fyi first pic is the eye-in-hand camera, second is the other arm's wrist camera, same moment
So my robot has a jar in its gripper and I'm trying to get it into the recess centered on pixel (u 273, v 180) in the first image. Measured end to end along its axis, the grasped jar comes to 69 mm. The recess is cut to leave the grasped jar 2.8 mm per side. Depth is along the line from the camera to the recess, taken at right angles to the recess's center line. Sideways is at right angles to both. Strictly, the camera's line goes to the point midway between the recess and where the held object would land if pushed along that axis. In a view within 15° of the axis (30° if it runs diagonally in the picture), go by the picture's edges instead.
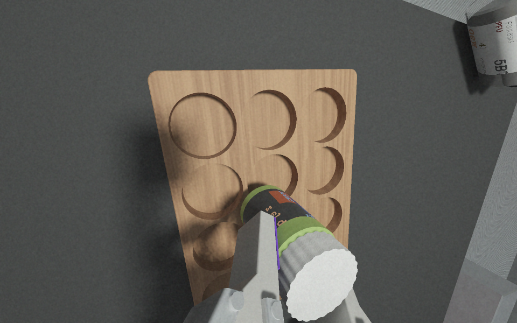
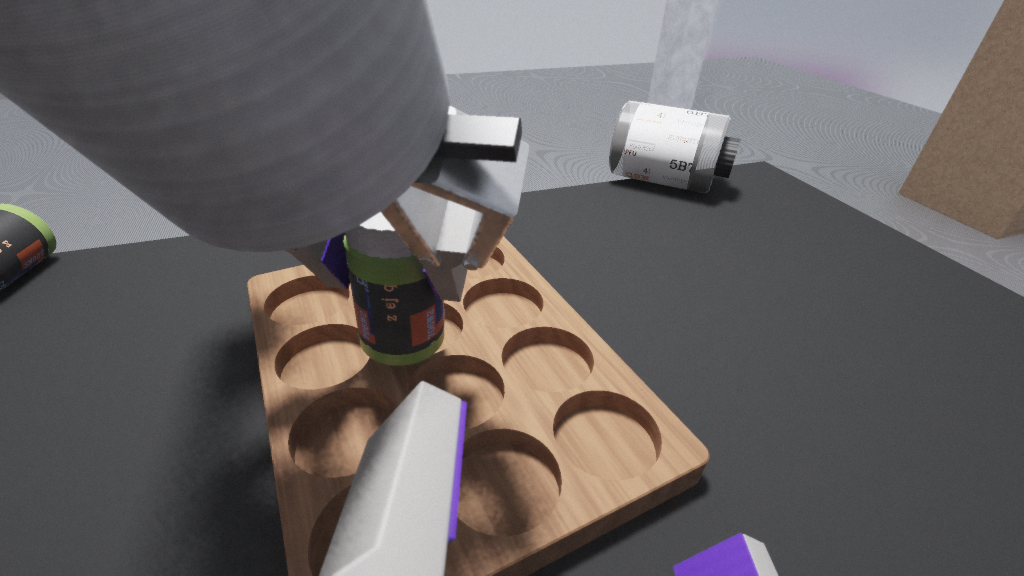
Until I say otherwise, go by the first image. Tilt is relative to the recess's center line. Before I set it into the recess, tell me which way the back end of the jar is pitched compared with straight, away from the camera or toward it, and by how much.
Away from the camera by 2.7°
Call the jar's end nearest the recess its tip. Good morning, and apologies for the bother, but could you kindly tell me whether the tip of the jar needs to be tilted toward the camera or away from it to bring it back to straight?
Away
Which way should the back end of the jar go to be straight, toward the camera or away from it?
Toward the camera, by 2.7°.
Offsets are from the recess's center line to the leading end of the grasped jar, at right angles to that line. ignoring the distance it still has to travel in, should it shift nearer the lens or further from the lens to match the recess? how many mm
nearer the lens, 5.5 mm
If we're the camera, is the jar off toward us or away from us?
away from us
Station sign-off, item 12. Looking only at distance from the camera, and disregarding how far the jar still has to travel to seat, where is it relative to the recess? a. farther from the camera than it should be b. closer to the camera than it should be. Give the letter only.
a
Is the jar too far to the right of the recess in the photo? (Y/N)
N
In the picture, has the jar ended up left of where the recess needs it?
Yes
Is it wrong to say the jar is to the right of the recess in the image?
Yes
